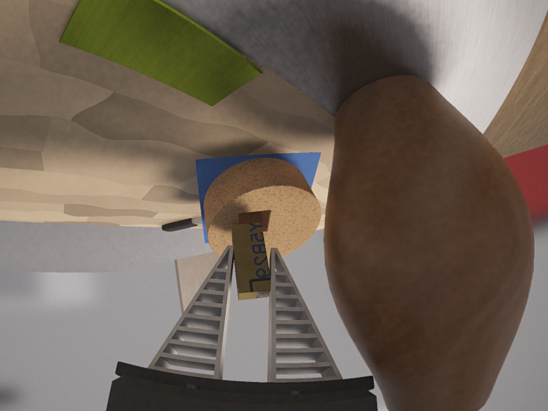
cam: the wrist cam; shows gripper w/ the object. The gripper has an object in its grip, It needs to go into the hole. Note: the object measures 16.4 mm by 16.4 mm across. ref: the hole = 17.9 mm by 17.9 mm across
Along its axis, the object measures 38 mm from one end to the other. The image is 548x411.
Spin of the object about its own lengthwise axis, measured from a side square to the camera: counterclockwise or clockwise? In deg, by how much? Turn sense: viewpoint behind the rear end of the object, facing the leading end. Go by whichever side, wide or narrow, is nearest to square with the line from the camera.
5.9° clockwise
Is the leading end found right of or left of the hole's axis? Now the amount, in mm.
5.6 mm left
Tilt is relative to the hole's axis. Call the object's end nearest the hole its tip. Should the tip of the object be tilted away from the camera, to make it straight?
Yes
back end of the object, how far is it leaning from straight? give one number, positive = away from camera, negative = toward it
+10.6°
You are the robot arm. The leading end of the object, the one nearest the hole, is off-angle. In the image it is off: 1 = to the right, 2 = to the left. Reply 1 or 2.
1
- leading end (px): (245, 230)
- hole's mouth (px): (253, 222)
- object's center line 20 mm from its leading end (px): (250, 263)
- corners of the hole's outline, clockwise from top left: (239, 214), (270, 210), (266, 230), (238, 234)
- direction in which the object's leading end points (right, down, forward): [-0.13, -0.85, 0.51]
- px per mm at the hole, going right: 1.7
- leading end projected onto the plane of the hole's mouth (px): (244, 224)
